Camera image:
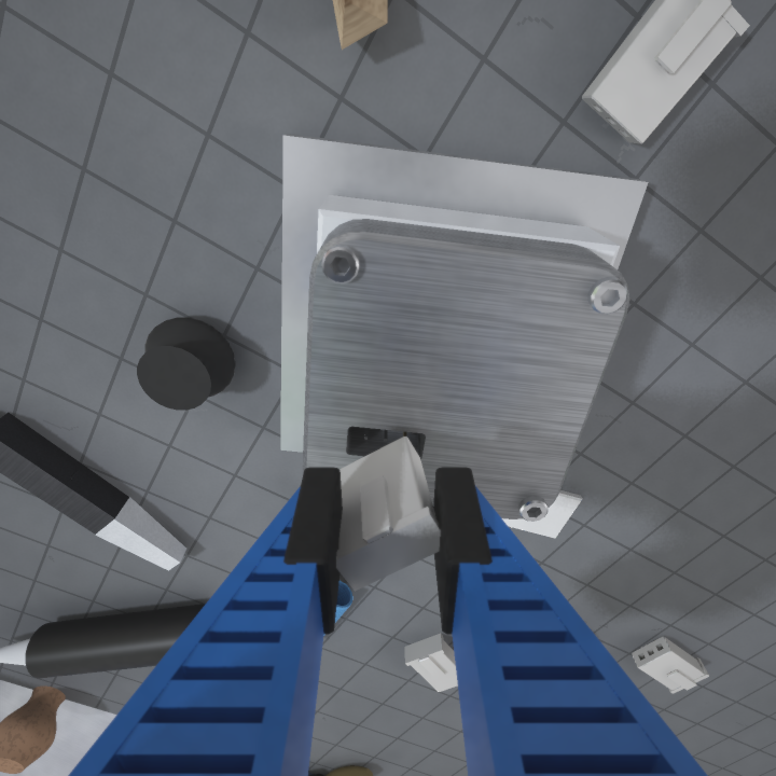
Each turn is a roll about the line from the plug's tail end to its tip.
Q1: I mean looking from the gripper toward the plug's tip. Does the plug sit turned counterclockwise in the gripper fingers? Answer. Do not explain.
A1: Yes
